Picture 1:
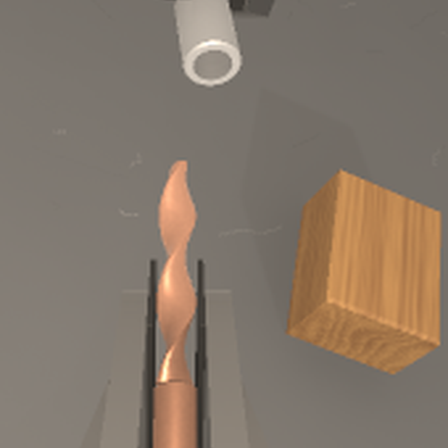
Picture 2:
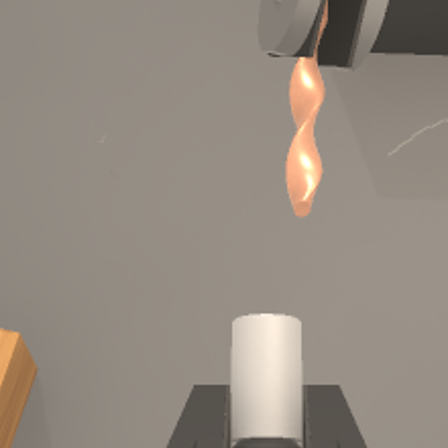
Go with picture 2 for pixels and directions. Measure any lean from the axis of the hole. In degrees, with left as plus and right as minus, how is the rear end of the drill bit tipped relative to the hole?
-3°
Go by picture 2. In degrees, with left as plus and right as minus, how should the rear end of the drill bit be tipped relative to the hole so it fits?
+3°
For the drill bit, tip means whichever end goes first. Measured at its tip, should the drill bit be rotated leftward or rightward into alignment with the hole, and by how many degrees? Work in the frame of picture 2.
Rightward, 3°
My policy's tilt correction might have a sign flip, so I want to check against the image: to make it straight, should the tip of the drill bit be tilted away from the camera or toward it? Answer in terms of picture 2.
The tip should be tilted away from the camera.
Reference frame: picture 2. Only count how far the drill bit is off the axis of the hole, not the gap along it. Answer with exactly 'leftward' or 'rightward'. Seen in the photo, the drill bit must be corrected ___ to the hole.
leftward
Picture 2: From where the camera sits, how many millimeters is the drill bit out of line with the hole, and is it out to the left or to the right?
5.5 mm, to the right
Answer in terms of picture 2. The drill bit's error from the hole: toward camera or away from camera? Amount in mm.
Away from camera, 7.9 mm.
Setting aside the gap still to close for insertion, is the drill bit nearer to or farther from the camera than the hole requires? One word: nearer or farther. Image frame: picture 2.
farther
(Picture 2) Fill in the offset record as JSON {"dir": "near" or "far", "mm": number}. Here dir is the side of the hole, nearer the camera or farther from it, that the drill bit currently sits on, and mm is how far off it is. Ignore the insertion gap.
{"dir": "far", "mm": 7.9}
